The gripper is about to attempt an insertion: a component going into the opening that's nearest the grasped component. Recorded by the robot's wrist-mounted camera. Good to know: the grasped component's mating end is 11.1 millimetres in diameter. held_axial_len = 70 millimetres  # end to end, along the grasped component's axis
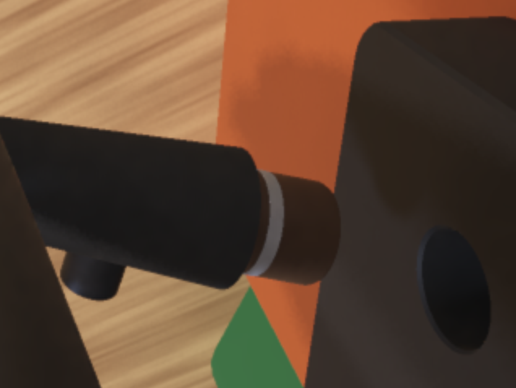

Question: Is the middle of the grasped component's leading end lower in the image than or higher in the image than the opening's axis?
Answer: higher

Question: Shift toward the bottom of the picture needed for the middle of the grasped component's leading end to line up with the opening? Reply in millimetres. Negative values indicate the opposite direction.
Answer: 6.0

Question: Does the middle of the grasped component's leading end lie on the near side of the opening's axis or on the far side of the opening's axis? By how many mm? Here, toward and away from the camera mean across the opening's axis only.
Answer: far side, 4.0 mm

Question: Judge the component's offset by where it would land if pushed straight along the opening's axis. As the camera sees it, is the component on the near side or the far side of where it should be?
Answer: the far side

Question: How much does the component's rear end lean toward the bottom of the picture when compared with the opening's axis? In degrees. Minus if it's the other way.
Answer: -12

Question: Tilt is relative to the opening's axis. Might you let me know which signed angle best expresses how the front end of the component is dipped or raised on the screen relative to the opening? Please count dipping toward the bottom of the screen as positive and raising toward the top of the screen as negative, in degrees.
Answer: +12°

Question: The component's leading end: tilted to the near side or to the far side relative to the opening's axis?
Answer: far side

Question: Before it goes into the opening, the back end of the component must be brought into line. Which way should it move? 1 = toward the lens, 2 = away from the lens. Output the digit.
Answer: 2
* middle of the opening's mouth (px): (450, 288)
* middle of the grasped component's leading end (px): (313, 233)
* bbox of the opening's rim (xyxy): [418, 228, 488, 350]
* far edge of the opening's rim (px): (420, 287)
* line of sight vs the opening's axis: 61°
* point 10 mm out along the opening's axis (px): (350, 292)
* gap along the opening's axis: 11.3 mm
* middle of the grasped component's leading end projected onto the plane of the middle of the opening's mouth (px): (419, 229)
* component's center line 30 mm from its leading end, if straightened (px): (32, 243)
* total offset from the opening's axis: 7.2 mm
